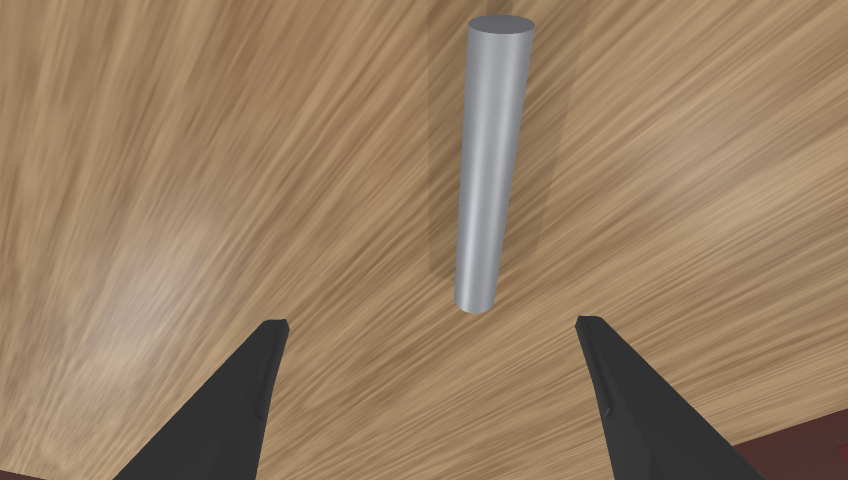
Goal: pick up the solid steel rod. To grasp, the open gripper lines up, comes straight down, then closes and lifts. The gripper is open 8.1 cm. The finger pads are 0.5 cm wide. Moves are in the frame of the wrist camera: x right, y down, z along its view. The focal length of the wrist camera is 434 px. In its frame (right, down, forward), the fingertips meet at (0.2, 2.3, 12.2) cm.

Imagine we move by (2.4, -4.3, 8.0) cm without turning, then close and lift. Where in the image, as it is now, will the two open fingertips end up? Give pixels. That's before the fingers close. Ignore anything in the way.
(393, 197) and (567, 195)

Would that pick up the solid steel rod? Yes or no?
Yes

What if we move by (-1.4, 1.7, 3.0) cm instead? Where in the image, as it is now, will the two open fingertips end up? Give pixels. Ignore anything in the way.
(275, 354) and (506, 352)

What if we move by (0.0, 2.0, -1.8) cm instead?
(265, 420) and (602, 417)
